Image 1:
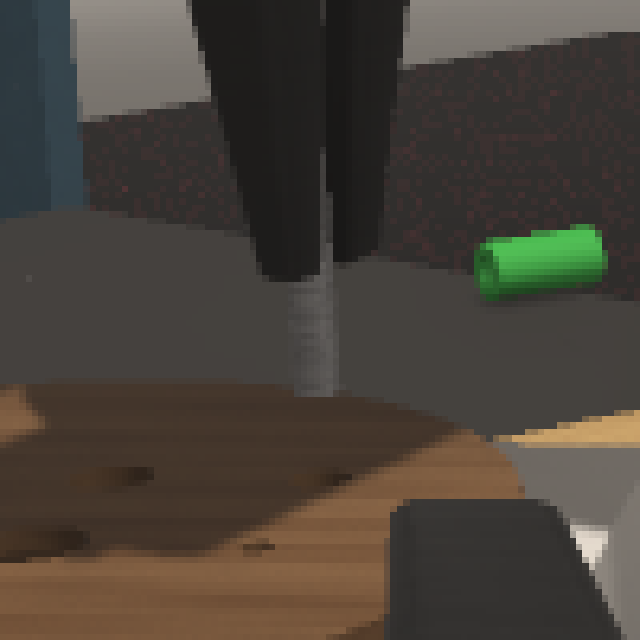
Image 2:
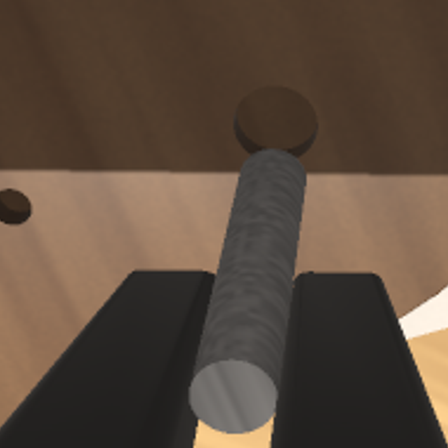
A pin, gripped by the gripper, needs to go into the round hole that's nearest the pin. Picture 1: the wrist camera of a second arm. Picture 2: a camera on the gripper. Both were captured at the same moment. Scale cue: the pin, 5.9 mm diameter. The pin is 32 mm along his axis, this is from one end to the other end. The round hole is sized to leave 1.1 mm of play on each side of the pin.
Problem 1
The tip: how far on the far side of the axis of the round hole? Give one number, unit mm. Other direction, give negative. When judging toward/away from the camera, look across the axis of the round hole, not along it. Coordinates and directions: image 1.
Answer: 0.4
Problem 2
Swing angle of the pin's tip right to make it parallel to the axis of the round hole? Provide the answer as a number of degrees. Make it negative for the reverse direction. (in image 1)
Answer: 0
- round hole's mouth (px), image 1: (319, 479)
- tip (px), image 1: (317, 392)
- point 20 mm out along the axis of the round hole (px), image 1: (309, 323)
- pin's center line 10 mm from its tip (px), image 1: (312, 313)
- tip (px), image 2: (272, 179)
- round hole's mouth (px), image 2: (275, 124)
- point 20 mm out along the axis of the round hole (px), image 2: (256, 227)
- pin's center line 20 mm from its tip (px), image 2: (250, 301)
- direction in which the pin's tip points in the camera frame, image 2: [0.02, -0.39, 0.92]
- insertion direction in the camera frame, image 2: [0.02, -0.39, 0.92]
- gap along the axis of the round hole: 11.1 mm
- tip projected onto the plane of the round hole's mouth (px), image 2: (282, 126)
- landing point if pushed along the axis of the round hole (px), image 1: (323, 478)
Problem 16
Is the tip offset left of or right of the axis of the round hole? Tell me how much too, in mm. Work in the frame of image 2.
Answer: 0.6 mm right
